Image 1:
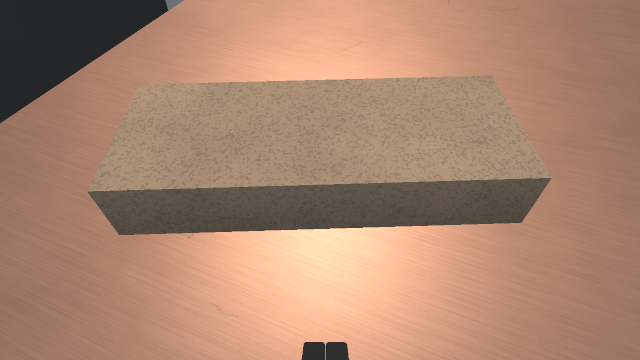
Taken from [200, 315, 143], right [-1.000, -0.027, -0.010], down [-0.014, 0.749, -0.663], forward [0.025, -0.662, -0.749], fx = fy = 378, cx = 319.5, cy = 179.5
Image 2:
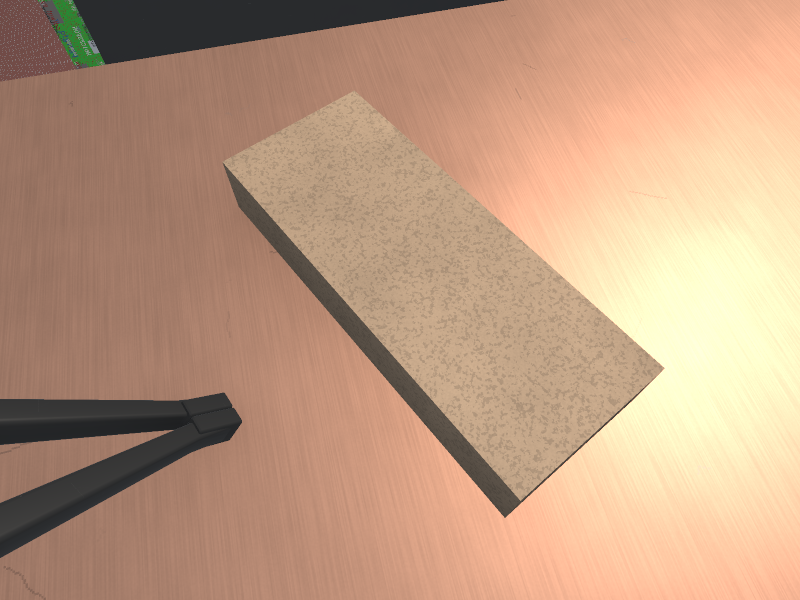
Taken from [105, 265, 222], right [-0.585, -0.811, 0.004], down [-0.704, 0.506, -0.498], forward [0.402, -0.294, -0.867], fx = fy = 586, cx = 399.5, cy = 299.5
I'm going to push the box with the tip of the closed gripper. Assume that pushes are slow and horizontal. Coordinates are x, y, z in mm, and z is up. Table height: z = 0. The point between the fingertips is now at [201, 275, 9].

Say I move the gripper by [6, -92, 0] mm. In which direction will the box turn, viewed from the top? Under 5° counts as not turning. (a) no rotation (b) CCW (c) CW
a

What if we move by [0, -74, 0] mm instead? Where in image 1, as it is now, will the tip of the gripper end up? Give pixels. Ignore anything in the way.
[328, 188]
